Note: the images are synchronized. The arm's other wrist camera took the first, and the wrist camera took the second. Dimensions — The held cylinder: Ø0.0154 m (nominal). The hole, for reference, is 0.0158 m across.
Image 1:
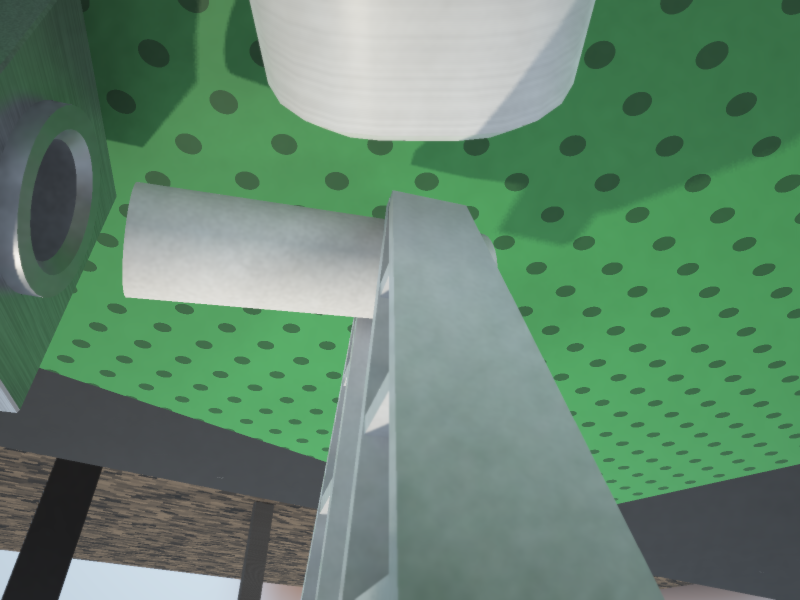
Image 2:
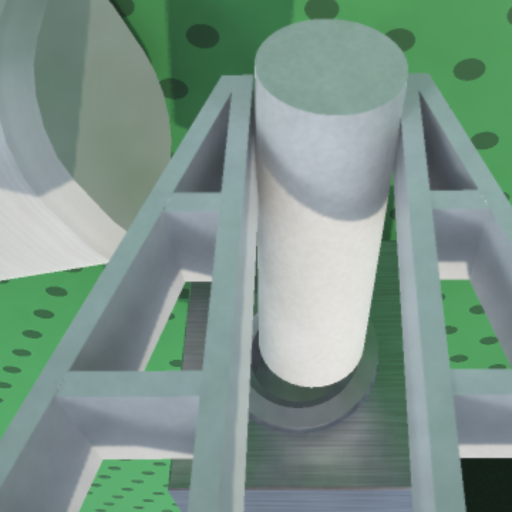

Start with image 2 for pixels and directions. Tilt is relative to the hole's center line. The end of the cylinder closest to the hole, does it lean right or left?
It leans left.
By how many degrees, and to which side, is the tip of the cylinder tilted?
4° to the left
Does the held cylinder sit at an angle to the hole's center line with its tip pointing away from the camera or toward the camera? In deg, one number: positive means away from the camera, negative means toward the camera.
-7
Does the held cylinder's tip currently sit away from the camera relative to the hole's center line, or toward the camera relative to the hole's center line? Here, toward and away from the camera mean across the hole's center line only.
Toward
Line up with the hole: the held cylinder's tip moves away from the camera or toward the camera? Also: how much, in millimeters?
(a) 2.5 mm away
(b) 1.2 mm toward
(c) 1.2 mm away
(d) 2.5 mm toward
a
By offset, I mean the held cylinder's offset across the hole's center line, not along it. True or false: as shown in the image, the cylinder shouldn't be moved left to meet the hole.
False
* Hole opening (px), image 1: [65, 203]
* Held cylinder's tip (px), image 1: [132, 239]
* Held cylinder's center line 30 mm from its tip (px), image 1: [350, 265]
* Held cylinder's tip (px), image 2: [311, 339]
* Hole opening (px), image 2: [299, 349]
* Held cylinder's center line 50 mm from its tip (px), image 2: [331, 70]
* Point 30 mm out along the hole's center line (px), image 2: [290, 251]
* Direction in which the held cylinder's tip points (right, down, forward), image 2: [-0.05, 0.69, 0.72]
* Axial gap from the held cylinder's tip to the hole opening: 8.6 mm
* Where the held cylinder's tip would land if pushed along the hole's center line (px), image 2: [312, 363]
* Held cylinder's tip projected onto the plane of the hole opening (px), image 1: [61, 227]
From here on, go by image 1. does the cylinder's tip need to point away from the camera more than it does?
yes
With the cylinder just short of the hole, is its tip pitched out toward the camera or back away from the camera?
Out toward the camera
